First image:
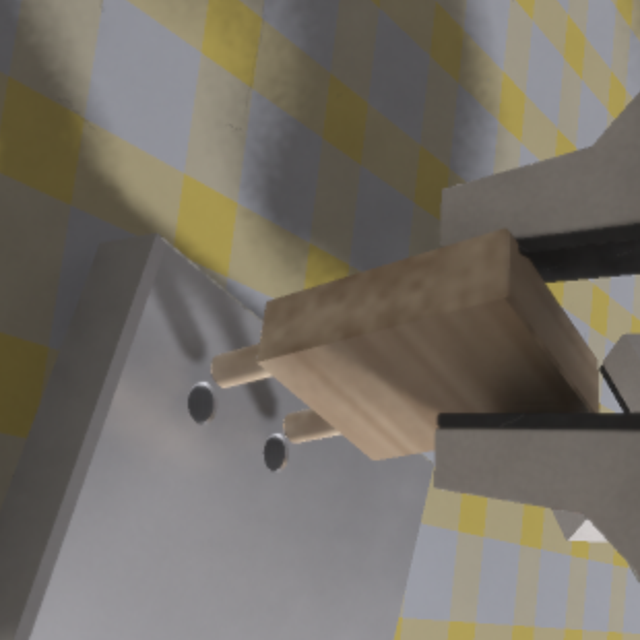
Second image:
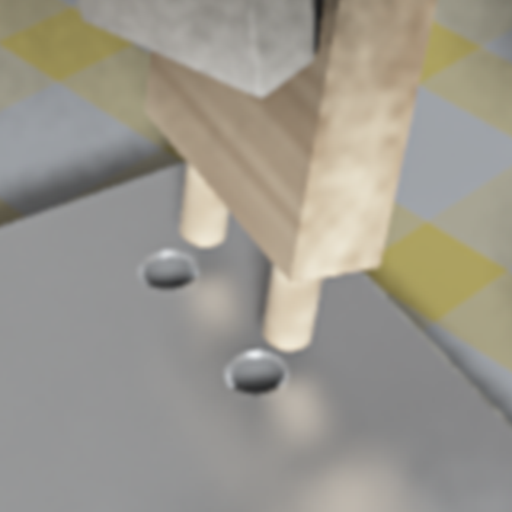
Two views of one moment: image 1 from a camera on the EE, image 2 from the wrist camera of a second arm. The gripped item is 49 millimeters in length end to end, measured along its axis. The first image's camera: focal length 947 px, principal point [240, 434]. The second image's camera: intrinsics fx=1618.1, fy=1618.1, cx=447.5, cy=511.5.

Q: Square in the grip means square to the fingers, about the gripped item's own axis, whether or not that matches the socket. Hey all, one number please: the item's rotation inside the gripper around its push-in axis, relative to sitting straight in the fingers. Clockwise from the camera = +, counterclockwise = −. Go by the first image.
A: 24°
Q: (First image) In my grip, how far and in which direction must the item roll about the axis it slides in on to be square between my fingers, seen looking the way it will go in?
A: 24° counterclockwise
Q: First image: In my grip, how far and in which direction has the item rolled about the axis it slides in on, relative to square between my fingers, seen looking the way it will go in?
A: 24° clockwise
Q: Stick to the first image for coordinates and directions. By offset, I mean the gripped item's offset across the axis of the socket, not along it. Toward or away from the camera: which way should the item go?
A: Toward the camera
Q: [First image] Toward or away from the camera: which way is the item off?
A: Away from the camera
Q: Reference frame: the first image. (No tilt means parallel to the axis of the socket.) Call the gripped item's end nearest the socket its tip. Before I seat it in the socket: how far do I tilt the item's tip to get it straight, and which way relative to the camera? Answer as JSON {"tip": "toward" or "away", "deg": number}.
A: {"tip": "away", "deg": 5}
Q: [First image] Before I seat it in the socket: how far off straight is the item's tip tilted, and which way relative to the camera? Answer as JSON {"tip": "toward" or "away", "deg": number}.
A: {"tip": "toward", "deg": 5}
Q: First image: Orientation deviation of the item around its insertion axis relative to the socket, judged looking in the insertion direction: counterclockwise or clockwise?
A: clockwise
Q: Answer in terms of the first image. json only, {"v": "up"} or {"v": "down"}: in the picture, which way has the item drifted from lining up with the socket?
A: {"v": "up"}
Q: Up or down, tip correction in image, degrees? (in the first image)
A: Up 10°
